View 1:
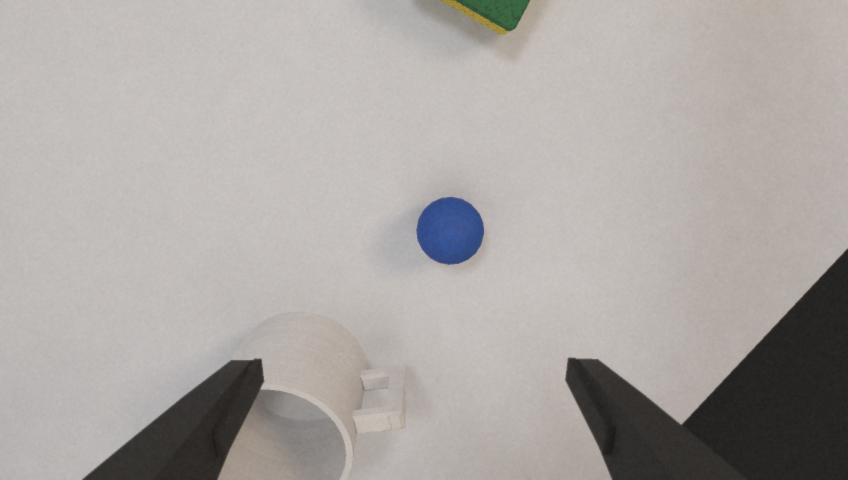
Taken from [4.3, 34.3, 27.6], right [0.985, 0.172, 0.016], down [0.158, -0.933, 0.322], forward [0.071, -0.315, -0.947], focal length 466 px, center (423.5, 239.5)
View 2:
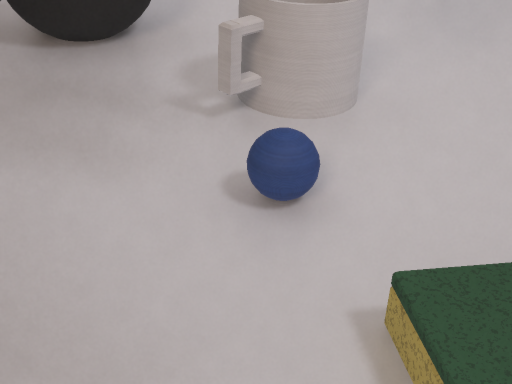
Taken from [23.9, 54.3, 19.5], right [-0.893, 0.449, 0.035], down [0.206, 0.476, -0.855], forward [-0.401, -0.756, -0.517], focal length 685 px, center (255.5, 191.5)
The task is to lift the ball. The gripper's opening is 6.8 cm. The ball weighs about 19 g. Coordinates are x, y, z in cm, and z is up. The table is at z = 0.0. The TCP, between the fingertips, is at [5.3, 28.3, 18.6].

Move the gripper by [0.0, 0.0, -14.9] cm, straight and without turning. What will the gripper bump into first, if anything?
Nothing

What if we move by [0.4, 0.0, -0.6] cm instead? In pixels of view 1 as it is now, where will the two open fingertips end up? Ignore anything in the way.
[290, 357] and [576, 356]

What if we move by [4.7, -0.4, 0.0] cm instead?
[466, 412] and [753, 410]
